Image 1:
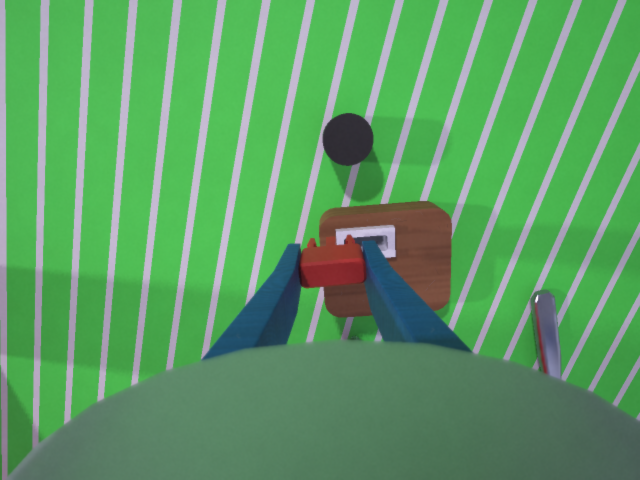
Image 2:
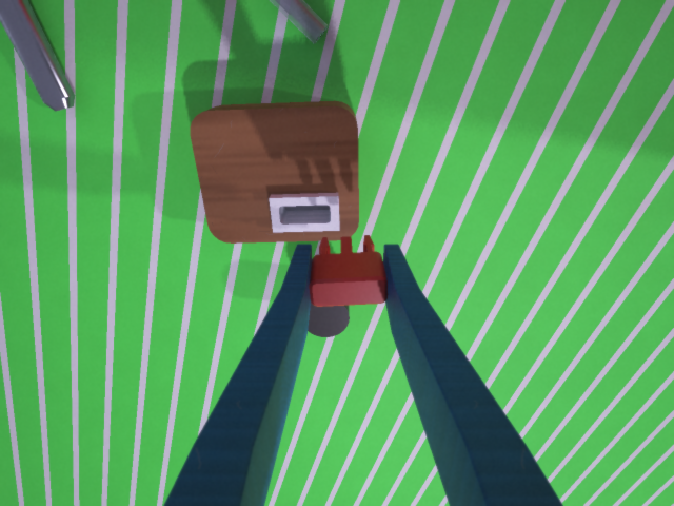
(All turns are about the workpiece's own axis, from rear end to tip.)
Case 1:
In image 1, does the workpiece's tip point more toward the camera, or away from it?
Away
